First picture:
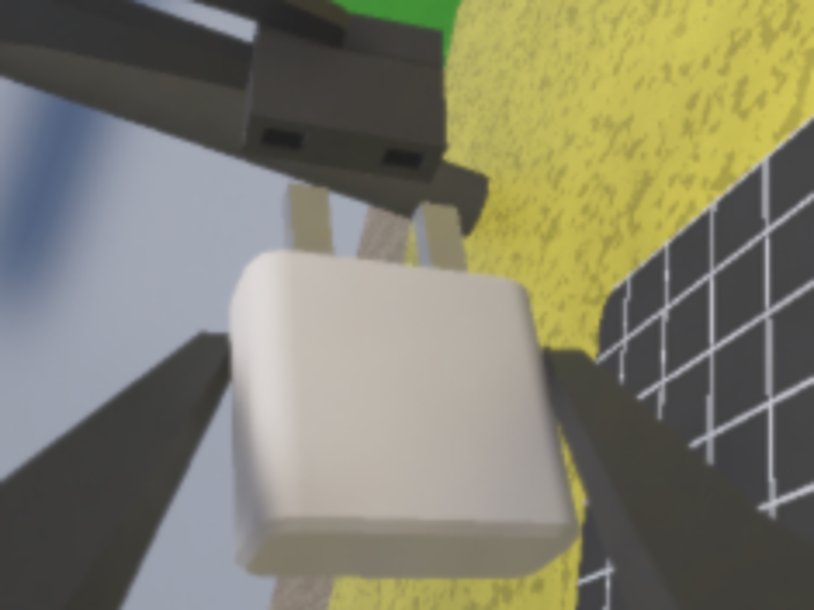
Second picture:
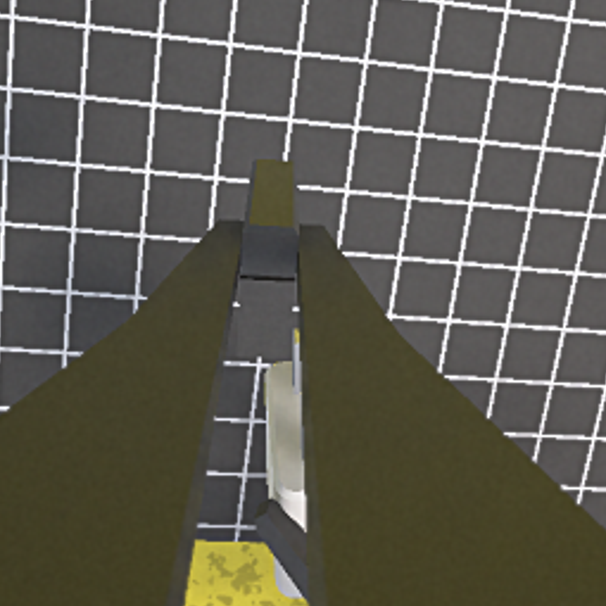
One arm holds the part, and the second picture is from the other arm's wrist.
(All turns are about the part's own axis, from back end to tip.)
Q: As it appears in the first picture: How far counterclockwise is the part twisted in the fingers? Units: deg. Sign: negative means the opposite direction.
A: -19
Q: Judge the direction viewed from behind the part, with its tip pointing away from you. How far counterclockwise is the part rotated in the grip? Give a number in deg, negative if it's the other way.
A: -19
